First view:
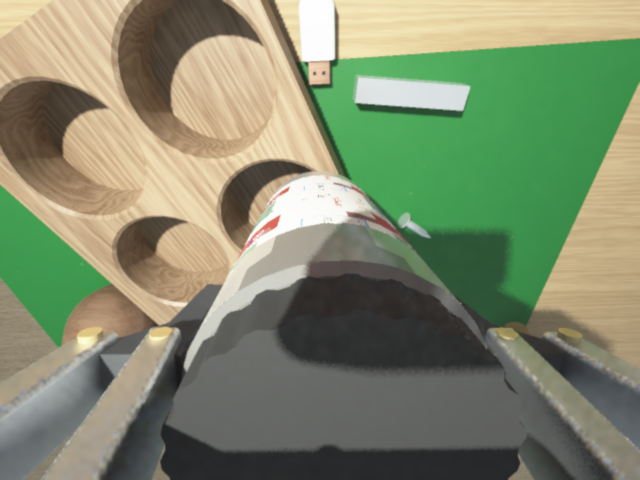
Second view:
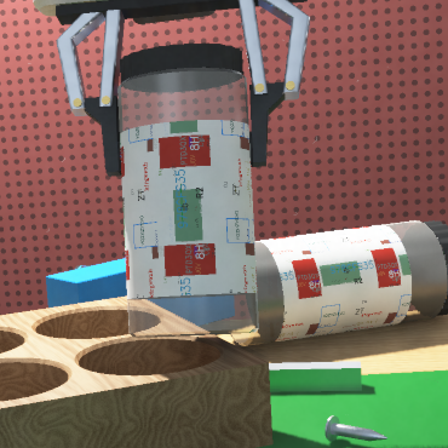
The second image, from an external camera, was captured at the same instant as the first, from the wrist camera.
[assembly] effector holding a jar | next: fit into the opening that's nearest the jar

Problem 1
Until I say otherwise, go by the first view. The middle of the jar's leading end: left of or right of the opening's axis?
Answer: Right

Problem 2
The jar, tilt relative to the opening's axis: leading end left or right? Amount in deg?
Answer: Right, 0.8 degrees

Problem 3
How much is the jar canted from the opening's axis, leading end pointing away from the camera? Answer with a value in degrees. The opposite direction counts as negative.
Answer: 14.0

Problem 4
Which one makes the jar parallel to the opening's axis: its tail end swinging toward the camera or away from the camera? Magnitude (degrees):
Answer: Away, 14.0 degrees
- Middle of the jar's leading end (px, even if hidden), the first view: [319, 227]
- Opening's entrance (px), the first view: [280, 219]
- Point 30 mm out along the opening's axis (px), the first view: [276, 247]
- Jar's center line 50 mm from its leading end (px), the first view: [322, 259]
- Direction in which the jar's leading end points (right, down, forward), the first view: [-0.03, -0.35, 0.93]
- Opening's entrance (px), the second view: [148, 353]
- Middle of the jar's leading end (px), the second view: [193, 334]
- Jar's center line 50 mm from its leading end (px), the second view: [189, 237]
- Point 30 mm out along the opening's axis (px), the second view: [144, 297]
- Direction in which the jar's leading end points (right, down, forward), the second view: [0.04, 1.00, -0.03]
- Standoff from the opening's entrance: 9 mm
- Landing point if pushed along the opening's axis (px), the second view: [194, 352]
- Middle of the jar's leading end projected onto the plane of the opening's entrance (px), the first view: [318, 219]

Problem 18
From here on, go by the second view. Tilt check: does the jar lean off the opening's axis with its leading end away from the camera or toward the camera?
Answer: Toward

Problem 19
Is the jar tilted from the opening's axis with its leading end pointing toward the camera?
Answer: Yes
